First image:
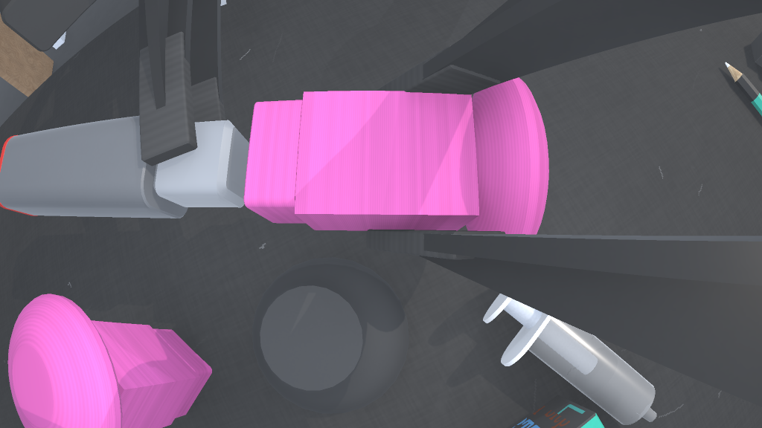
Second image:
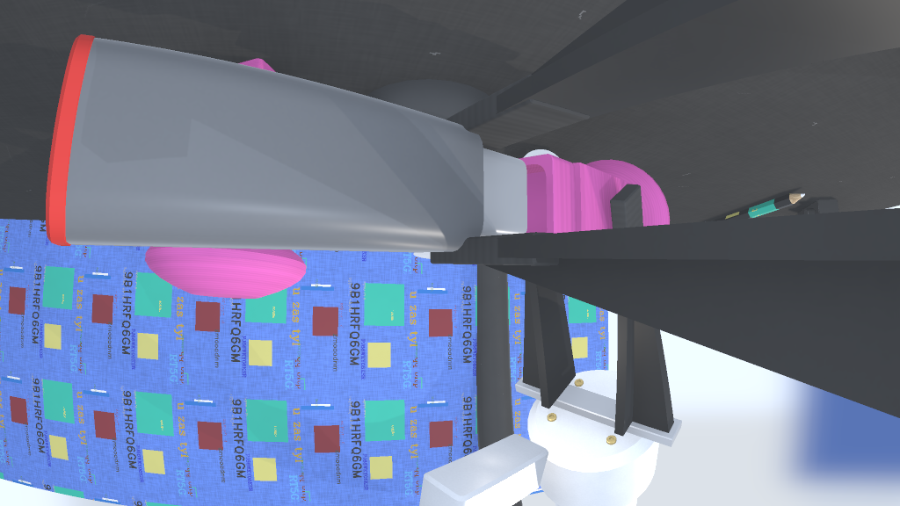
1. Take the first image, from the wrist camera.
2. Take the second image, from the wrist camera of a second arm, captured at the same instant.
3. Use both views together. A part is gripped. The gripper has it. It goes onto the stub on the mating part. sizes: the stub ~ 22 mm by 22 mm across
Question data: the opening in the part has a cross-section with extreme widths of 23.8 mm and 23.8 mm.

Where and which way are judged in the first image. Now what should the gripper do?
Move the part 1 mm away from the viewer. Then guide it straight on.
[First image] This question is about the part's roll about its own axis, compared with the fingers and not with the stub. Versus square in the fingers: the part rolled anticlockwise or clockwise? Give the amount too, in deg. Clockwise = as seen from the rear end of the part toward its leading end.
clockwise, 9°
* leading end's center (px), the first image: (264, 166)
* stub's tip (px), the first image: (240, 165)
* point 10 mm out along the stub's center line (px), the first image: (272, 164)
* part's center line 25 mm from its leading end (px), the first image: (350, 166)
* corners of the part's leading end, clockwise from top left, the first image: (254, 99), (280, 138), (274, 224), (242, 205)
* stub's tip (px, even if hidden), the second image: (498, 201)
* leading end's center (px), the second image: (512, 206)
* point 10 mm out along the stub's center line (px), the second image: (518, 205)
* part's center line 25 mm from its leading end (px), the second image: (554, 213)
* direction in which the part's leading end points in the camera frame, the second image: [-0.69, -0.02, -0.72]
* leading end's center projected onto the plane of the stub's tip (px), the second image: (496, 203)
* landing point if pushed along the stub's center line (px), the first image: (239, 167)
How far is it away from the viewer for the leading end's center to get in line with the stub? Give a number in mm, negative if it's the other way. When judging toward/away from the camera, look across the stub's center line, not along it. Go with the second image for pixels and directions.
-1
